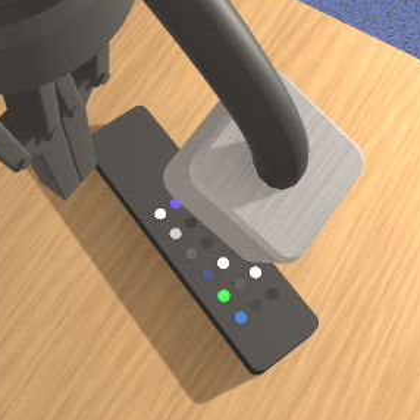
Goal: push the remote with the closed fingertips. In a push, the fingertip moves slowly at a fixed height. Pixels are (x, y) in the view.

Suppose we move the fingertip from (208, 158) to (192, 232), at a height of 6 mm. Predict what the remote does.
It slides, and turns counterclockwise by about 15° (seen from above).
